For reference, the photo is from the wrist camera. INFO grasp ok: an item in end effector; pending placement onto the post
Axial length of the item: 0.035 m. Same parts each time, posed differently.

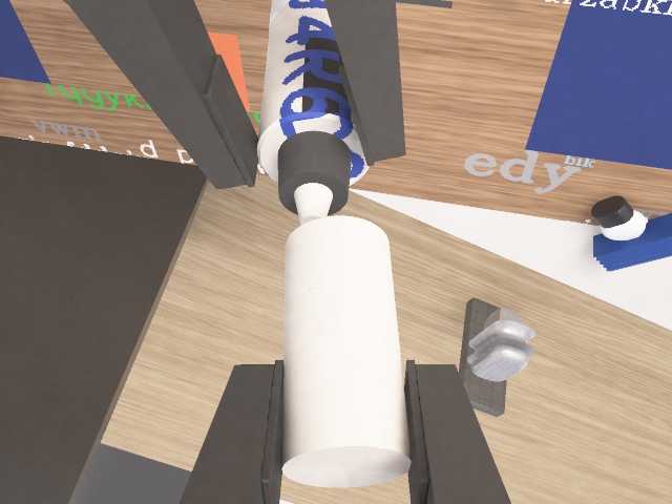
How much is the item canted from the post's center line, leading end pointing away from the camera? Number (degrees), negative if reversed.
1
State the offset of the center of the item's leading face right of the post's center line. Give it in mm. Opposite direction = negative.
4

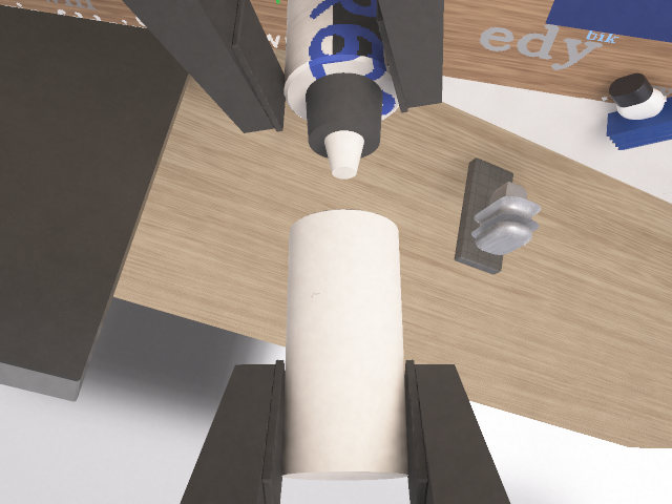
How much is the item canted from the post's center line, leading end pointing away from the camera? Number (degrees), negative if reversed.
0
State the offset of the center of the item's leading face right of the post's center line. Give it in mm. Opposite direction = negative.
0

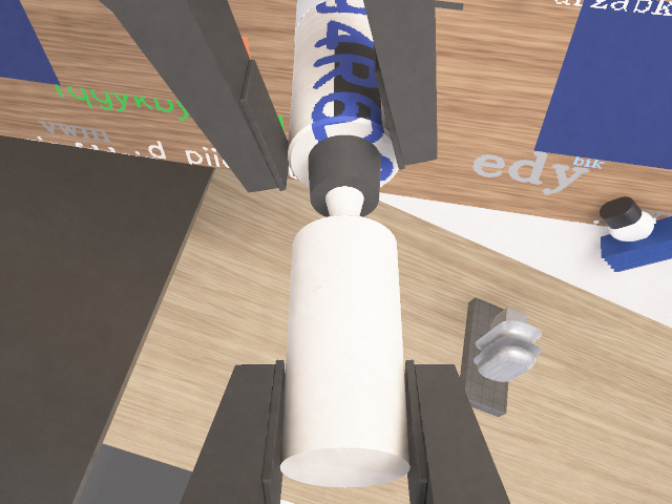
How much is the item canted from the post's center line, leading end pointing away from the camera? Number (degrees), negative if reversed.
0
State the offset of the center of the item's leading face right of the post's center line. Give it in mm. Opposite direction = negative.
0

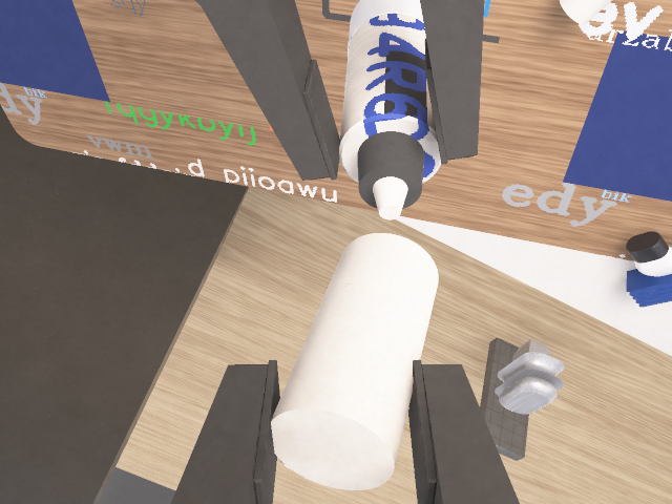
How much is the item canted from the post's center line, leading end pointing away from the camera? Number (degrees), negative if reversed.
12
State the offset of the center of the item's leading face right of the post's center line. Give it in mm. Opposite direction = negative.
0
